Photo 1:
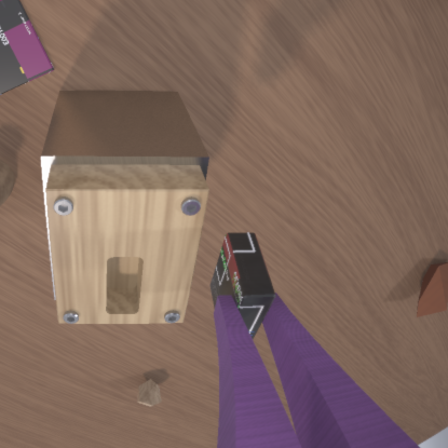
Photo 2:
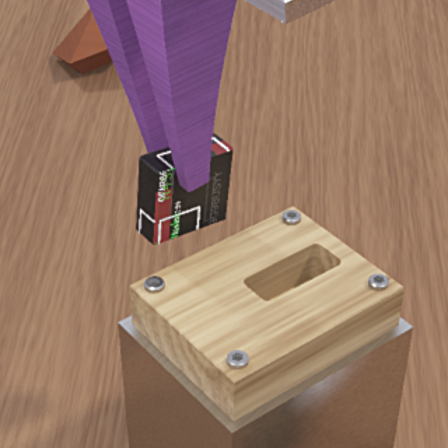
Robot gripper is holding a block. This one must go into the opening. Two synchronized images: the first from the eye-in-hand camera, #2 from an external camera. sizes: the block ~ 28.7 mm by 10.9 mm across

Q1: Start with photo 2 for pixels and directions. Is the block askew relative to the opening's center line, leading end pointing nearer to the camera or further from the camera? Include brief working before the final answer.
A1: If it were straight, the block would be seen about 52° from end-on
It's seen about 55° from end-on
Its back end leans 55 - 52 = 3° further from the camera, so its leading end points nearer to the camera
So: Nearer
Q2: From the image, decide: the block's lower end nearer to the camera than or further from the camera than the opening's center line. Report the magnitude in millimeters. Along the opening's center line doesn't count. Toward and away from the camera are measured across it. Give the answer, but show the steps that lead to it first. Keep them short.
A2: Photo 2: leading end at (181, 224), opening at (292, 271)
Photo 1: leading end at (231, 260), opening at (123, 287)
Let g be the gap along the axis, d the offset away from photo 2's camera, and s the offset to the right in photo 2
s ≈ -34.7 mm
In photo 2 it looks 12.9 mm out along the axis: 0.76 g + 0.64 d + 0.04 s = 12.9
In photo 1 it looks 38.8 mm across the axis (right is positive): 0.73 d - 0.68 s = 38.8
Solving: g = 1.3 mm, d = 20.8 mm
So: 20.8 mm further
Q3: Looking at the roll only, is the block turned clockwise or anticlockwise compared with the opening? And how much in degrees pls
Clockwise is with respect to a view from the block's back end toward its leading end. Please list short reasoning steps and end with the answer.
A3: Across its leading end, its midline runs from (145, 237) to (216, 212)
Matched to the opening, that would run from (145, 237) to (215, 211)
So it's rolled about 1° clockwise
So: 1 degree clockwise
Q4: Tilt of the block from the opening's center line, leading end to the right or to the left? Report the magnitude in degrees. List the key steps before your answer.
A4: Leading end at (181, 224)
10 mm back along its center line: (183, 198)
If it were straight, that would be at (180, 199)
The difference has a component of 2.7 px to the right
At about 3.21 px/mm, that's 2.7 / 3.21 = 0.8 mm
Its back end leans asin(0.8 / 10) = 5° that way, so its leading end points to the left
So: 5 degrees left
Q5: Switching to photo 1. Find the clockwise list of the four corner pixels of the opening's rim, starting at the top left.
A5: (106, 257), (143, 257), (138, 314), (105, 314)
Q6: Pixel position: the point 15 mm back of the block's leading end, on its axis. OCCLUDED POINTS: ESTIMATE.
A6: (240, 293)
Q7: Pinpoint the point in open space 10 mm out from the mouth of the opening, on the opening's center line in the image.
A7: (124, 308)
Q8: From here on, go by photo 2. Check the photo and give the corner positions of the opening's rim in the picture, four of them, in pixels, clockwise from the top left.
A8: (240, 280), (316, 241), (344, 262), (267, 303)
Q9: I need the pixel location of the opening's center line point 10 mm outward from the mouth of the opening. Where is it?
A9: (294, 245)
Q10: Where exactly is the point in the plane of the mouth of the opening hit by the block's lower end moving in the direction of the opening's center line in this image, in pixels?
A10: (181, 228)
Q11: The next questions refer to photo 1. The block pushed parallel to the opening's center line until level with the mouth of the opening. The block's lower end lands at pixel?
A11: (230, 257)
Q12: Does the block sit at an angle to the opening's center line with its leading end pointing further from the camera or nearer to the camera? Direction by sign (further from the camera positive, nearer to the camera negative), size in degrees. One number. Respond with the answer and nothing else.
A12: -5
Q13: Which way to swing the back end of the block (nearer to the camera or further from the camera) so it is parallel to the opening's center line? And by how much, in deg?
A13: 5 degrees nearer
